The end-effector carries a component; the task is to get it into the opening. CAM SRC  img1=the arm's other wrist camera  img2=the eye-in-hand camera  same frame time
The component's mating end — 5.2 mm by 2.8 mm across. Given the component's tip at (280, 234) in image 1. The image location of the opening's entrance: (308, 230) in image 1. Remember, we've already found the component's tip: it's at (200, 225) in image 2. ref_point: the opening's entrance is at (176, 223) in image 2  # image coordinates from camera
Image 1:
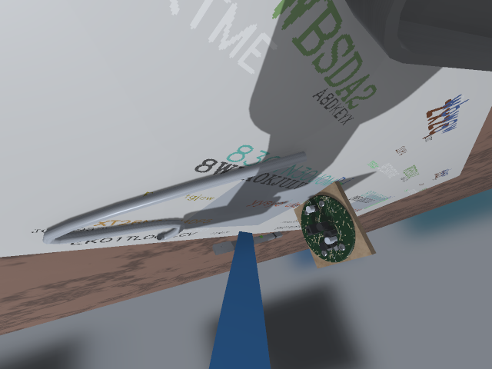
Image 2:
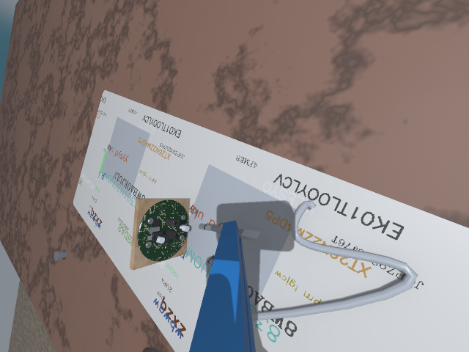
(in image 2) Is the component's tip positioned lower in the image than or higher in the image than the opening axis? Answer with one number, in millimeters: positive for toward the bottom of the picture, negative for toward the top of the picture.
-2
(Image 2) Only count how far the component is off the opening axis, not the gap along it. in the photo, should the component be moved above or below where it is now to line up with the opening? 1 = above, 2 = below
2
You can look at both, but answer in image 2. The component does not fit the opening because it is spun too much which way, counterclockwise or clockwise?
counterclockwise
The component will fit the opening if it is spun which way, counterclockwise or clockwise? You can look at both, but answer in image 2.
clockwise
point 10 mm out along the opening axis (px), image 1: (299, 232)
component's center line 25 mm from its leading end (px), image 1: (255, 240)
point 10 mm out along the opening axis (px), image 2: (183, 224)
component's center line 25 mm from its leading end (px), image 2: (222, 229)
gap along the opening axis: 29 mm
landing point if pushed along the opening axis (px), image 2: (178, 221)
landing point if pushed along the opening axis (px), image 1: (306, 228)
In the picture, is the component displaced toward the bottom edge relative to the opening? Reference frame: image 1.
No
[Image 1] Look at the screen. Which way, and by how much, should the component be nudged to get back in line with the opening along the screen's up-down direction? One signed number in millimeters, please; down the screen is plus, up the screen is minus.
+2 mm
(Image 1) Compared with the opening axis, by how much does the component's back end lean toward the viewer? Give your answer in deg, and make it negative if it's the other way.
0.0
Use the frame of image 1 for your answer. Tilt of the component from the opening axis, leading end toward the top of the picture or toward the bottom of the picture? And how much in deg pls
0.0°
